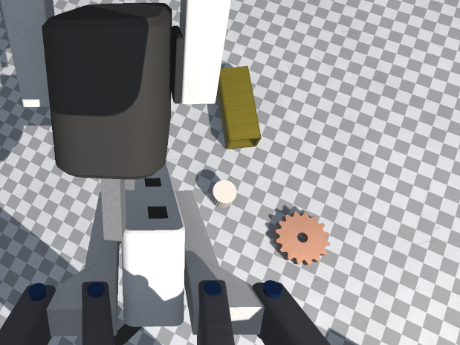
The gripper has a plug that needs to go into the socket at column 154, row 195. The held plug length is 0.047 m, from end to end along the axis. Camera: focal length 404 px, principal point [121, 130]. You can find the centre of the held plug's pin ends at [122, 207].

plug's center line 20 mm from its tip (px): [120, 132]
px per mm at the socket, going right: 3.4
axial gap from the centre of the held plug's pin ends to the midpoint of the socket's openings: 5.5 mm
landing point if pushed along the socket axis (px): [123, 227]
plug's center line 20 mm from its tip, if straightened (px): [120, 129]
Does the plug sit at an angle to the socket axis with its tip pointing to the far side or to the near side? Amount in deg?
far side, 7 degrees
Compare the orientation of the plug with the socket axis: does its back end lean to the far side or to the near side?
near side
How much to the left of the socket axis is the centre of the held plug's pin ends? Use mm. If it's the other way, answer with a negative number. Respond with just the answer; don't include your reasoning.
8.8
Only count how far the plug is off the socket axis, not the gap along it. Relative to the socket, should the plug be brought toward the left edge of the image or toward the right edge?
It should be brought toward the right edge.
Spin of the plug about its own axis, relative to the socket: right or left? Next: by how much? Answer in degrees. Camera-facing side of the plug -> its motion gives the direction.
left, 8 degrees
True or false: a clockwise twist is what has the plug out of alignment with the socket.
True
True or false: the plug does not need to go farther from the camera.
False
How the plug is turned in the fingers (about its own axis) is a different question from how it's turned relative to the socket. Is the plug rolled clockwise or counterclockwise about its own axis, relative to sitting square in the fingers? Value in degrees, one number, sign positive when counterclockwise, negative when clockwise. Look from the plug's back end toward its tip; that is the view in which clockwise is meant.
-8
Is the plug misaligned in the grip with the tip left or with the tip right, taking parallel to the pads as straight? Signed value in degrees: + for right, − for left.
0
